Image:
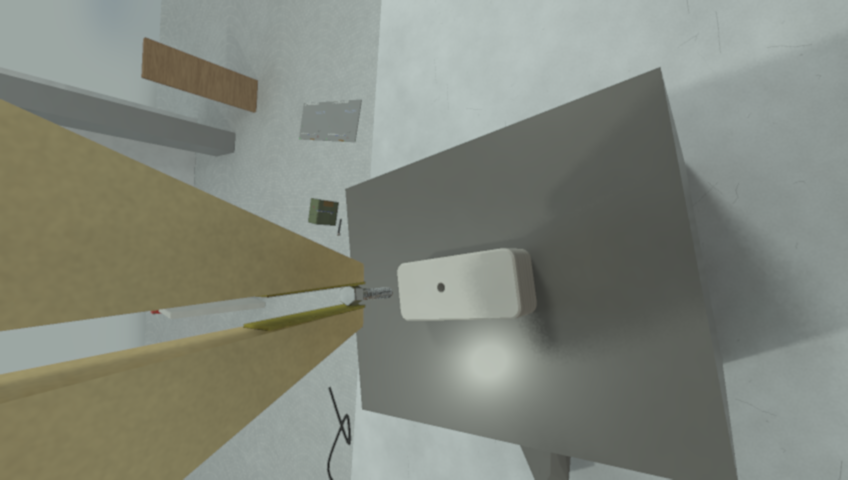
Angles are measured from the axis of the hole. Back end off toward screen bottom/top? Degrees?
Toward screen top, 2°
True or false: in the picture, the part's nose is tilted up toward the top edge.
False
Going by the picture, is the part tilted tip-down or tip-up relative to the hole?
tip-down
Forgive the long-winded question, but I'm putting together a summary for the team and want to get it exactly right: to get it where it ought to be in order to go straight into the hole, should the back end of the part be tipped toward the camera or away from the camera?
Away
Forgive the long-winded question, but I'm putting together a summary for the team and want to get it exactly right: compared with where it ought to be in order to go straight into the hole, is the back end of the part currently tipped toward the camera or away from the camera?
Toward
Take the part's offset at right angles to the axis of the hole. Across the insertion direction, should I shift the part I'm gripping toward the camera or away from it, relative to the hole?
I should shift it away from the camera.
